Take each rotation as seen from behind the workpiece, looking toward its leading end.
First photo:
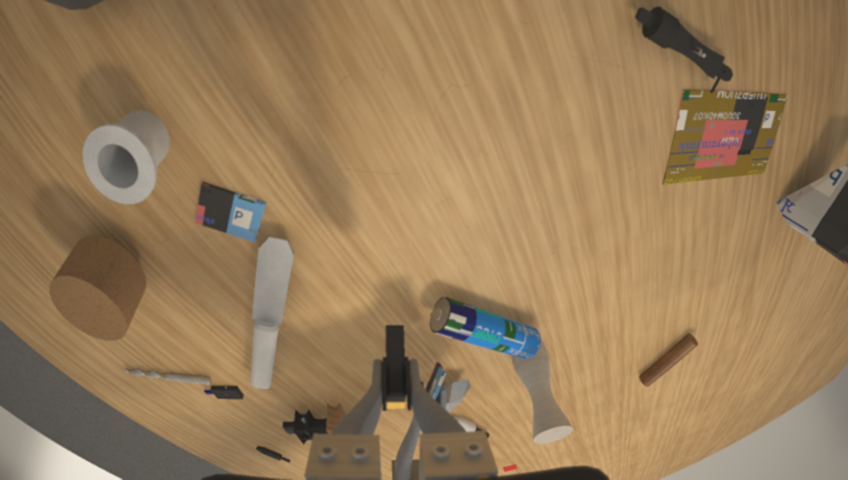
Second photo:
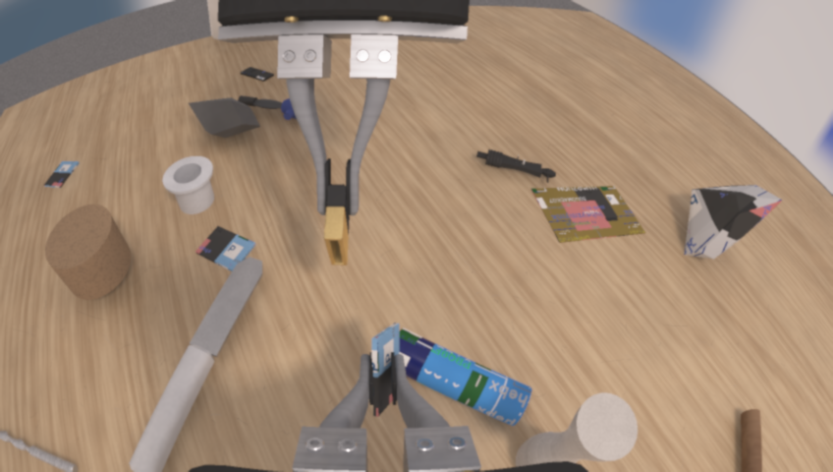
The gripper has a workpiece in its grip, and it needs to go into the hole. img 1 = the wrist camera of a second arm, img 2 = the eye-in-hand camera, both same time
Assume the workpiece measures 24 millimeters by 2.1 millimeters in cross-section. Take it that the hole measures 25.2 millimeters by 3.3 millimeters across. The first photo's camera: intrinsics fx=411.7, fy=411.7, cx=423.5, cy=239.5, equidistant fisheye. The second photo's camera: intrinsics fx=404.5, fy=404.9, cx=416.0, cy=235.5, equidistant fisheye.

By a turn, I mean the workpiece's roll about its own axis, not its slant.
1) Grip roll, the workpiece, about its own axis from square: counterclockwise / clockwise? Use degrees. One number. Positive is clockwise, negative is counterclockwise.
-22
